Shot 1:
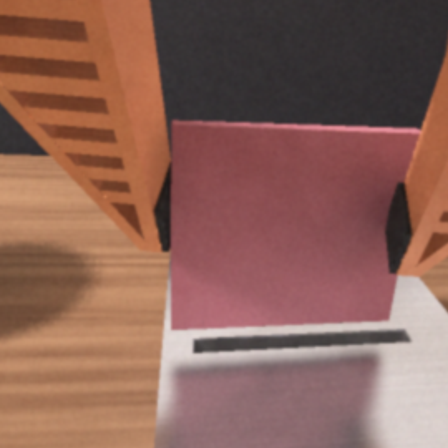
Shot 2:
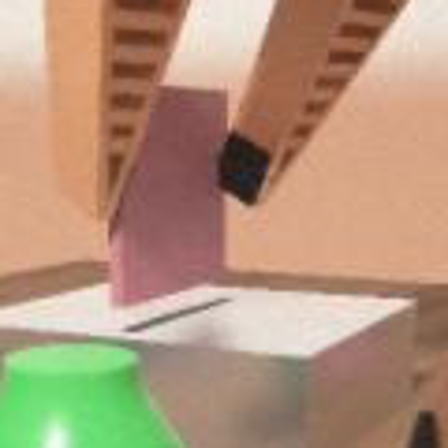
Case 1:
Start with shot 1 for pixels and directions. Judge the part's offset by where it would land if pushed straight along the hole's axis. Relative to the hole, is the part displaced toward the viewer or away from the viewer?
Toward the viewer
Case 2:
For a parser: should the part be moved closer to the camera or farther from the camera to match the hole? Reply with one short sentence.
It should be moved farther from the camera.
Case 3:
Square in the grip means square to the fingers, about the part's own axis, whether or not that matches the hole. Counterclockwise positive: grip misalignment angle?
+13°
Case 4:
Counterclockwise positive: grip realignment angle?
-13°
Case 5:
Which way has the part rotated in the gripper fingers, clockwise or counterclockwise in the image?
Counterclockwise
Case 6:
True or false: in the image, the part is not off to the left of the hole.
False
